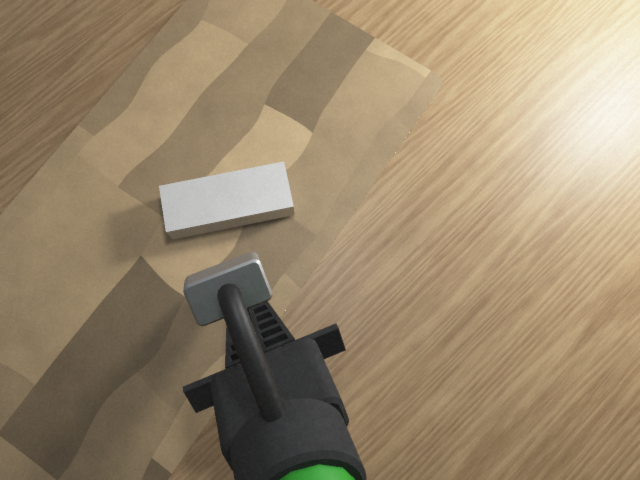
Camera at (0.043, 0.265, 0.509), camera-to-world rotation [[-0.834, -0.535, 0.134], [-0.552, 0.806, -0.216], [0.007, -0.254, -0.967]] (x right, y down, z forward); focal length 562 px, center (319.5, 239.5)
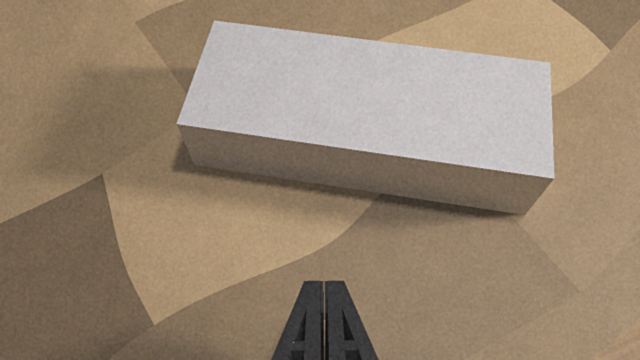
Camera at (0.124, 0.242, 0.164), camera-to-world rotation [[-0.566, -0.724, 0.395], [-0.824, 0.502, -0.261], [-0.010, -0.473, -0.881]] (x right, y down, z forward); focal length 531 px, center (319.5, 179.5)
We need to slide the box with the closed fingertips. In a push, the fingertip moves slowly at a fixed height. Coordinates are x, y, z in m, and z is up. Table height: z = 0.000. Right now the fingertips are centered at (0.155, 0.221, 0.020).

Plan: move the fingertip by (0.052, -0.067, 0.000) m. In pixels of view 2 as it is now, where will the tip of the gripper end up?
(399, 75)

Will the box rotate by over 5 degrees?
Yes

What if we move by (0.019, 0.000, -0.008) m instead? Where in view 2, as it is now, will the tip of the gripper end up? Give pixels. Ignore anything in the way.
(289, 265)
